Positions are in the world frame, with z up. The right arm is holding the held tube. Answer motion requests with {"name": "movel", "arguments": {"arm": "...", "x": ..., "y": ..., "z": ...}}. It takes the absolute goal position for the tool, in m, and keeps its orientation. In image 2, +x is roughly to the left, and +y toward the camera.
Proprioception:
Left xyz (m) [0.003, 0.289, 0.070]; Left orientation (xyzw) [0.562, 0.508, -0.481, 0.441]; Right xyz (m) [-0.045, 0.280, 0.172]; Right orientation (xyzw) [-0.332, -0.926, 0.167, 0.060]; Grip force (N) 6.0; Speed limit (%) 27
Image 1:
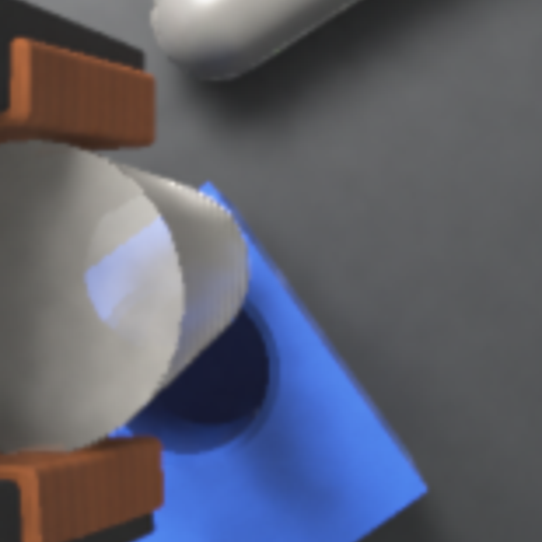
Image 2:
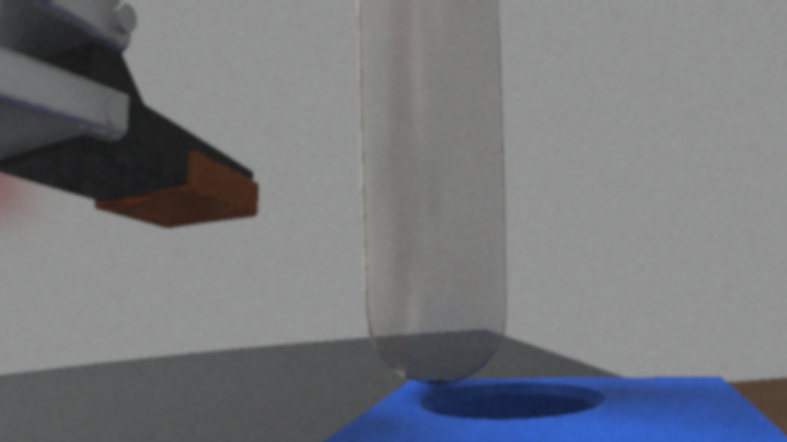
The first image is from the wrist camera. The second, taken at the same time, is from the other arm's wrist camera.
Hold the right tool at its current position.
{"name": "movel", "arguments": {"arm": "right", "x": -0.045, "y": 0.280, "z": 0.172}}
